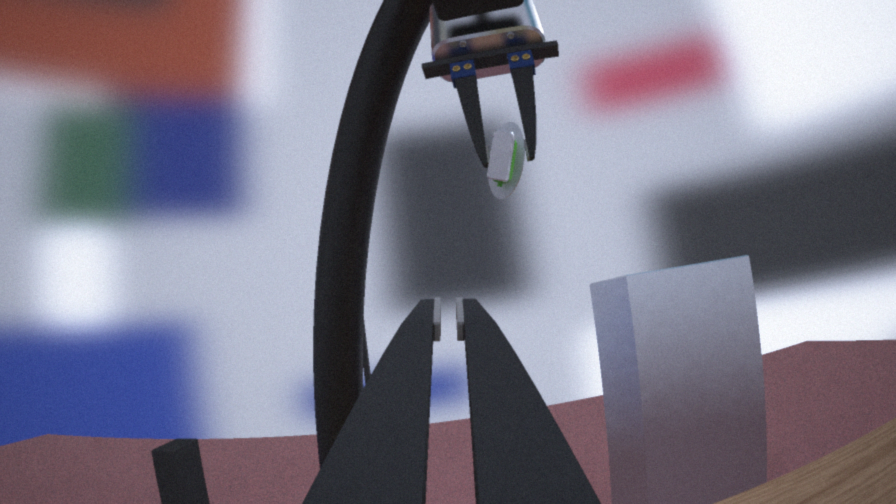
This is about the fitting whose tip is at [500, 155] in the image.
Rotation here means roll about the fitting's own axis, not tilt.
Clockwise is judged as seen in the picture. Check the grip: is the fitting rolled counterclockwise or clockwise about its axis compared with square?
clockwise
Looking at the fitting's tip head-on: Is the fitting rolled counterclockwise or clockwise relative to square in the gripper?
clockwise
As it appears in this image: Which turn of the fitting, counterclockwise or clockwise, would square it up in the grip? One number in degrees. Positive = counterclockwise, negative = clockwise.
+18.6
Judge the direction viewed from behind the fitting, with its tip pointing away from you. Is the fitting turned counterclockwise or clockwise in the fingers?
counterclockwise
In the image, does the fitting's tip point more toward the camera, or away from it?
toward
